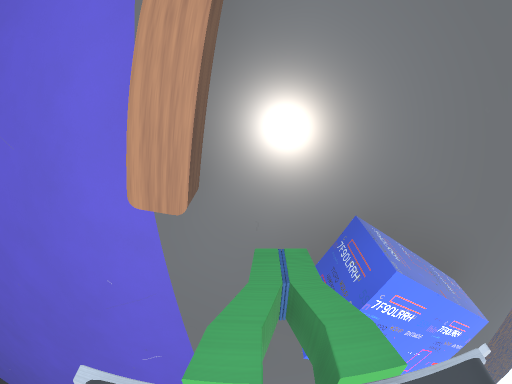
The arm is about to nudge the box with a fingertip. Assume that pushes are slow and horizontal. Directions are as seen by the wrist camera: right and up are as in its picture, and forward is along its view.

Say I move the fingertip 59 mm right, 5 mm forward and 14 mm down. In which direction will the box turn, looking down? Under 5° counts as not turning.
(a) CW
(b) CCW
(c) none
a
